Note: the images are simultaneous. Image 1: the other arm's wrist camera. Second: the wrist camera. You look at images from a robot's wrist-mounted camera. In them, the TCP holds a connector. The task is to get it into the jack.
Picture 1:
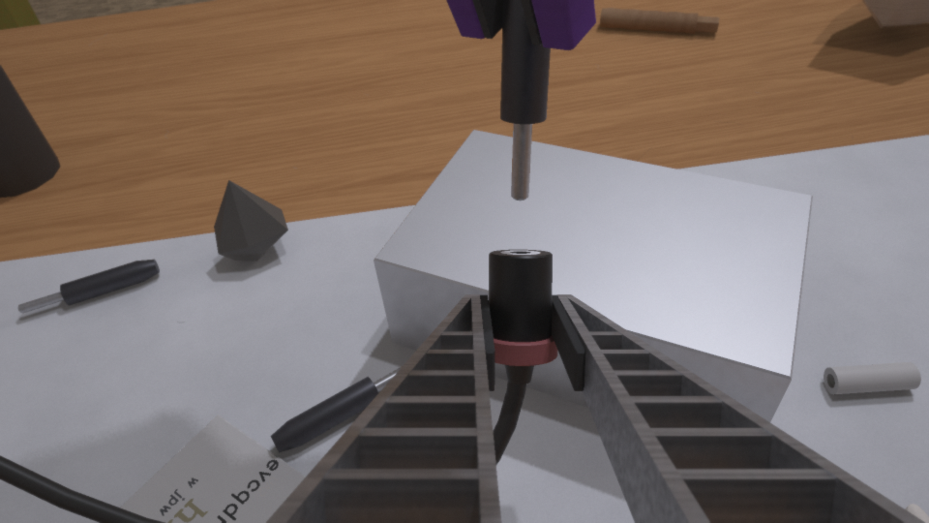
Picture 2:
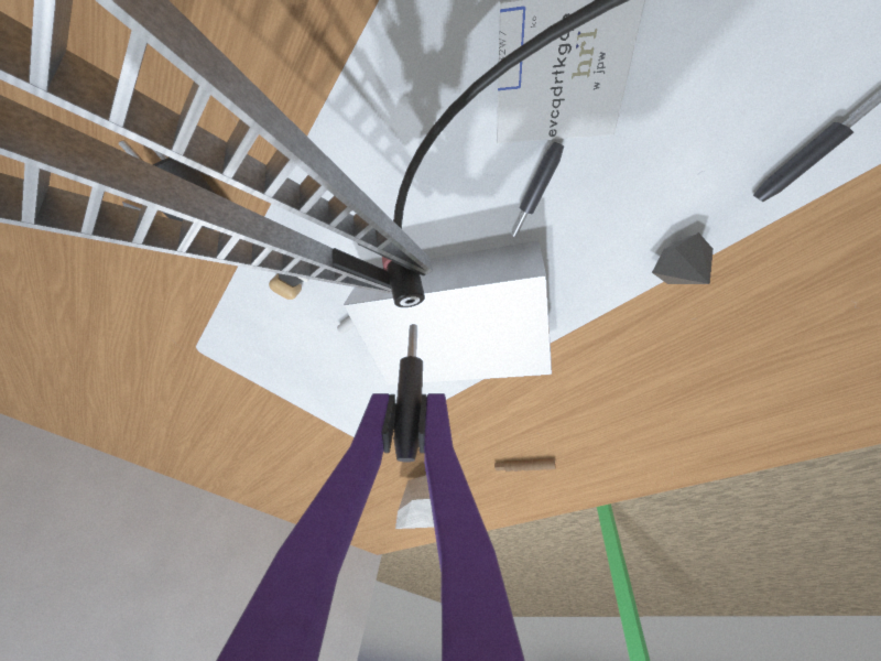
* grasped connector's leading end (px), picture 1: x=519, y=198
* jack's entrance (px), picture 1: x=520, y=252
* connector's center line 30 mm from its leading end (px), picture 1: x=525, y=58
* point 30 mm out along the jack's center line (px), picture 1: x=522, y=117
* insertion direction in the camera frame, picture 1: [0.00, 0.99, 0.13]
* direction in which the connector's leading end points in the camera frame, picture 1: [0.00, 0.89, 0.47]
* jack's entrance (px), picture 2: x=410, y=301
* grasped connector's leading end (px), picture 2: x=413, y=325
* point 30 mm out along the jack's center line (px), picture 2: x=424, y=364
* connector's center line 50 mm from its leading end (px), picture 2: x=406, y=443
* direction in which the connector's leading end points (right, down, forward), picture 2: [0.00, -0.83, 0.56]
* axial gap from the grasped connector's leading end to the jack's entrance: 12.3 mm
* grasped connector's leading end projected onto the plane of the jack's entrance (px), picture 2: x=408, y=300
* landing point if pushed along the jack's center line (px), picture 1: x=519, y=253

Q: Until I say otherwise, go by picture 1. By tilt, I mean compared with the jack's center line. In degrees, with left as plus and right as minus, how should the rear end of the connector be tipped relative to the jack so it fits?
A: +1.7°

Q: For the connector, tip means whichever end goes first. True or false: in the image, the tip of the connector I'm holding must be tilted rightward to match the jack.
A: True

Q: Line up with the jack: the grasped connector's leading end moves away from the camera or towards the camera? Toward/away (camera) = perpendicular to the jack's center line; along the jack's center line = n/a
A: away

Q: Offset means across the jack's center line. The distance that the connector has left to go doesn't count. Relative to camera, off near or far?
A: Near

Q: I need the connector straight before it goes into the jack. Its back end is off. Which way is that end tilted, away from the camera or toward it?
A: Toward the camera.
